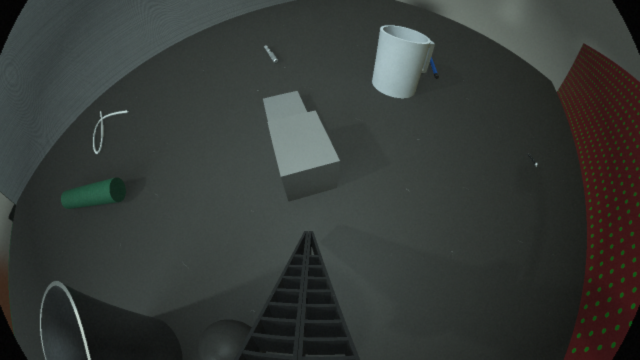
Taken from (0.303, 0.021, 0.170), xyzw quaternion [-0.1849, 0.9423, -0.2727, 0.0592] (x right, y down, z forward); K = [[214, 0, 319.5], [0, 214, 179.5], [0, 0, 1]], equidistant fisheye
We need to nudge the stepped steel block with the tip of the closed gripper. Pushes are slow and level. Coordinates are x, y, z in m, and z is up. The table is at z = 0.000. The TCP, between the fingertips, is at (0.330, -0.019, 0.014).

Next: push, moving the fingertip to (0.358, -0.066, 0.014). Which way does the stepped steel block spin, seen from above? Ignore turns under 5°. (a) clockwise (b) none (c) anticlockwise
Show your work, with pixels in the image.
The push goes from (309, 238) to (301, 178).
In the image, it goes mostly up.
The center of mass is at (297, 142).
The push's line passes through the center of mass.
Pushing up, through the center of mass, slides it with almost no turn.
Answer: b
